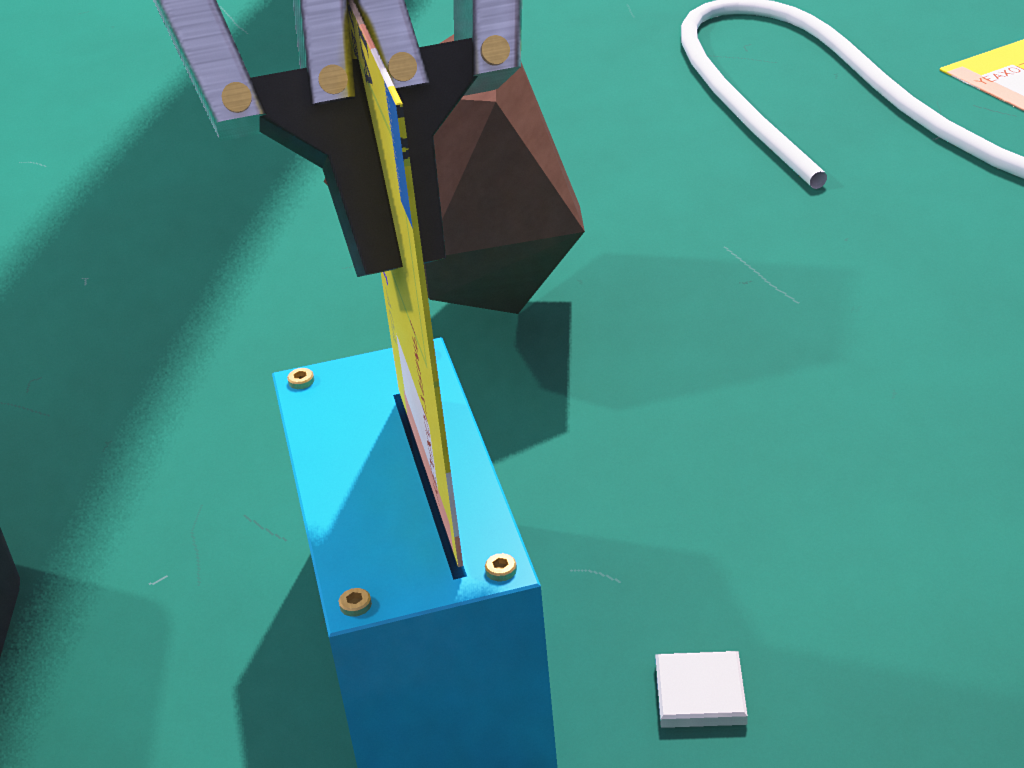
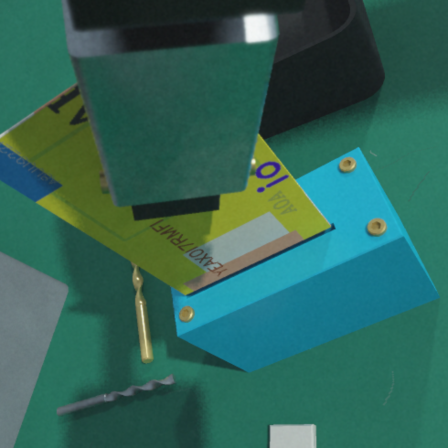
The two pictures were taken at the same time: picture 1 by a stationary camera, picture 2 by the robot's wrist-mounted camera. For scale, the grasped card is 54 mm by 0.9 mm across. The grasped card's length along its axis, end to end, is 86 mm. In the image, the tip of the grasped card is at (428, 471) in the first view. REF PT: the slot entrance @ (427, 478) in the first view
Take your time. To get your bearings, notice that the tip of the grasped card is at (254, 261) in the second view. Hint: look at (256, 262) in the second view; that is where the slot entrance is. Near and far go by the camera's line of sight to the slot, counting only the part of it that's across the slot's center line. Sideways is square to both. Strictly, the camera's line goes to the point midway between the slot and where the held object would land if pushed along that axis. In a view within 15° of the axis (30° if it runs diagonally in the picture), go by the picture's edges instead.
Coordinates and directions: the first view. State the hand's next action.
It's lined up and straight, so slide it straight in.
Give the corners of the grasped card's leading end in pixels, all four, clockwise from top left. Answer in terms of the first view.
(400, 394), (404, 393), (461, 561), (456, 562)
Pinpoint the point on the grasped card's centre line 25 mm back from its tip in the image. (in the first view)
(412, 361)
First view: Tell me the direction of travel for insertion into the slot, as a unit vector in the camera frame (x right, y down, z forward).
[0.08, 0.80, 0.59]
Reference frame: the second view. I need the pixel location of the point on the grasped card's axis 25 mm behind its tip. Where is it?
(214, 227)
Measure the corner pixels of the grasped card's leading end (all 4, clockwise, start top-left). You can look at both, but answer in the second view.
(188, 291), (326, 226), (327, 229), (188, 293)
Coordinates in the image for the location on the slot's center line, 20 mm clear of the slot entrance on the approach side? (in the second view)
(225, 236)
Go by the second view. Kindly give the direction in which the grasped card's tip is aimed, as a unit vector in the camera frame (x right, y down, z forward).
[0.52, 0.48, 0.71]
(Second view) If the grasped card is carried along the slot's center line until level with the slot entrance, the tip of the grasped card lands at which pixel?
(256, 263)
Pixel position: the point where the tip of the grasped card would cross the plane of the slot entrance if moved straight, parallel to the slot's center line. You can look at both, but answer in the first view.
(429, 477)
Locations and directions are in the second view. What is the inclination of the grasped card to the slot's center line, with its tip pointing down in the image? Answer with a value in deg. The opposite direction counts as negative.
0.2
